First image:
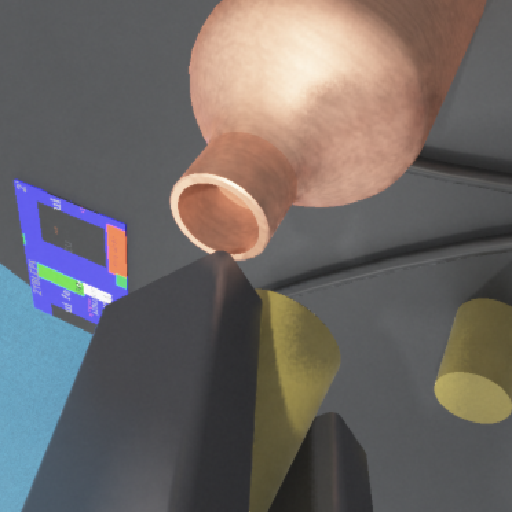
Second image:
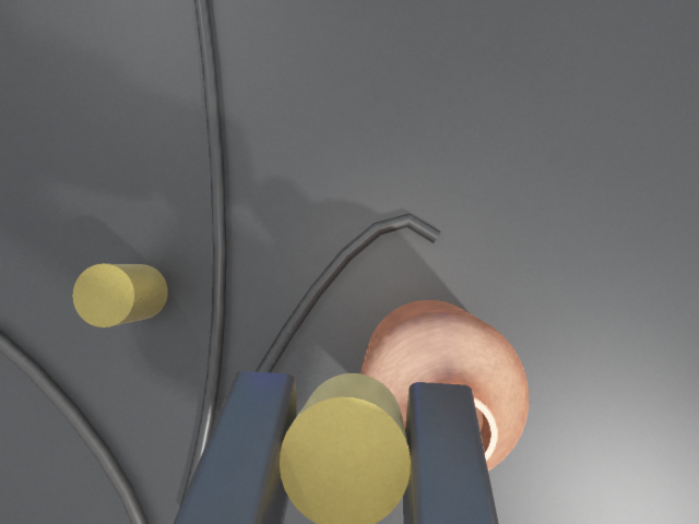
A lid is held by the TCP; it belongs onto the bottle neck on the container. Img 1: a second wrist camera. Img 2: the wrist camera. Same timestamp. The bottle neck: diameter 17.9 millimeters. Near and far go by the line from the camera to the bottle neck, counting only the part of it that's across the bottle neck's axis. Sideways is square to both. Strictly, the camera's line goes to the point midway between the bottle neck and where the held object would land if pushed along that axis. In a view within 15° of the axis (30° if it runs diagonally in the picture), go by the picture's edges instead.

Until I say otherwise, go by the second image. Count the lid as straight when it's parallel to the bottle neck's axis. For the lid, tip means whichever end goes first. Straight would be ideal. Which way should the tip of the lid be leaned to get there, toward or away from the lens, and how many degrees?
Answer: Toward the lens, 3°
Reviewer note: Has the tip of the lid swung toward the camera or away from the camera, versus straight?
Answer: The tip has swung 3° away from the camera.
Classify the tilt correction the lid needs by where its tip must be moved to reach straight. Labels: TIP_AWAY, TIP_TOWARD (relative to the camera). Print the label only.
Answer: TIP_TOWARD
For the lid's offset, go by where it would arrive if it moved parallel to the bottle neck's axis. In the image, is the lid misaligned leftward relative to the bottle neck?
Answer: Yes
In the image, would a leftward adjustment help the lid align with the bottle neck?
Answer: No
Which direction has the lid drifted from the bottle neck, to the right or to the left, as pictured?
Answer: It has drifted to the left.
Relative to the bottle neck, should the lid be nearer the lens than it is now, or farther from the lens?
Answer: Farther
